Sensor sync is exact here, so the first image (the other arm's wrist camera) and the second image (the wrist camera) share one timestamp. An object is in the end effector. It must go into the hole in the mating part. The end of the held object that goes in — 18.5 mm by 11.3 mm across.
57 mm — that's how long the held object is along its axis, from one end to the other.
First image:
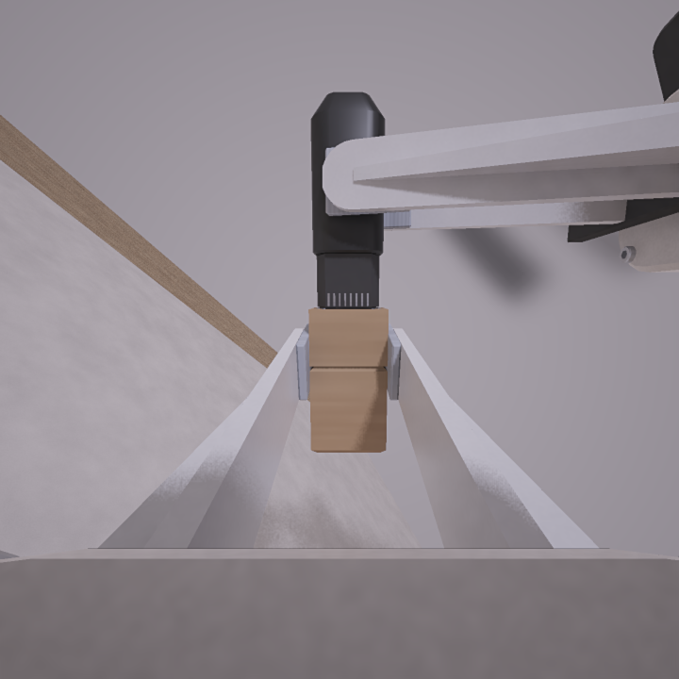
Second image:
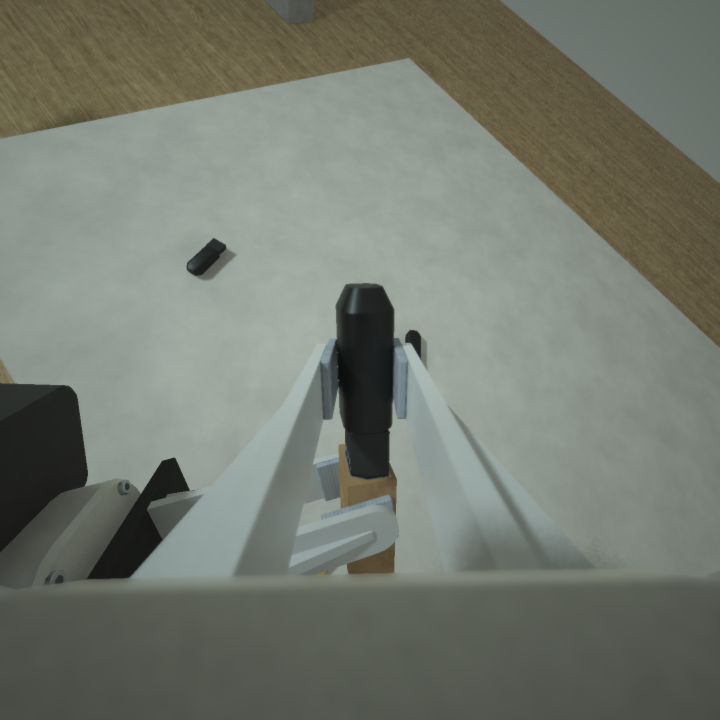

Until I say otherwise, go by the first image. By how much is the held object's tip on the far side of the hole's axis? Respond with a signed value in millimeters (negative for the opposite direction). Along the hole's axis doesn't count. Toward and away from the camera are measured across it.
0.0
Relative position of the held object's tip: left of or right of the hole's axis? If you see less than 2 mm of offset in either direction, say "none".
none
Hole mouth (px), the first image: (348, 308)
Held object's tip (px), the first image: (348, 306)
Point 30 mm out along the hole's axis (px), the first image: (348, 204)
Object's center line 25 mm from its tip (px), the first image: (348, 221)
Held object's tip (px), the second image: (365, 459)
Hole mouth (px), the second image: (365, 460)
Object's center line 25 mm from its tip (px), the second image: (364, 389)
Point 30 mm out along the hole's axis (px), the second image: (364, 376)
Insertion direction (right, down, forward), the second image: [0.00, 0.95, 0.31]
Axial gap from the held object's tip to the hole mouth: 0.4 mm
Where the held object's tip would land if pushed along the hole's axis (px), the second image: (365, 460)
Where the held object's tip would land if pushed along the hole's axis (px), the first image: (348, 308)
